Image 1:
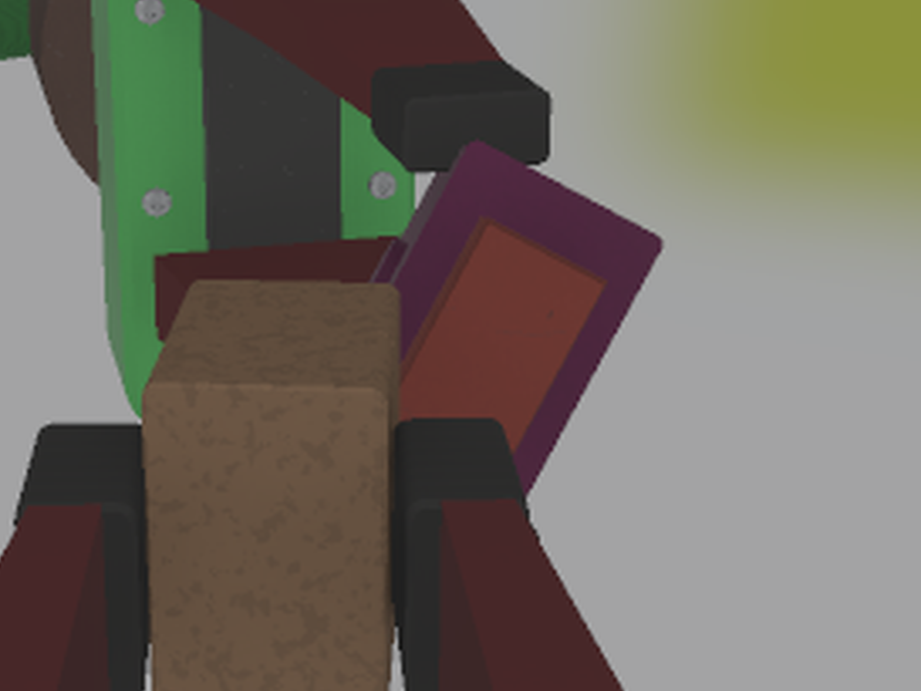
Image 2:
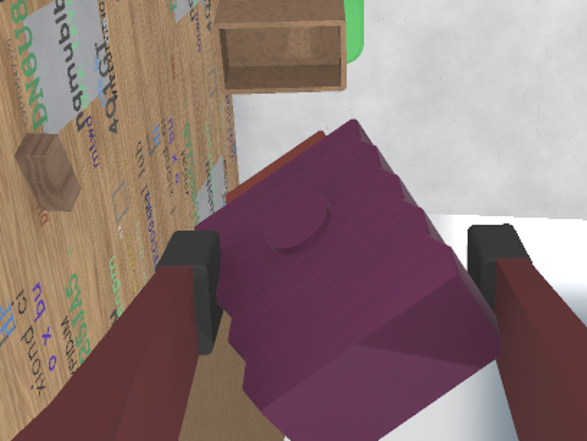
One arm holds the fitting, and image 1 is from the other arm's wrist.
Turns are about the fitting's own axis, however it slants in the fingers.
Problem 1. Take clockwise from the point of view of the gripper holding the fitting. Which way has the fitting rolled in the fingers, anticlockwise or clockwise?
Anticlockwise
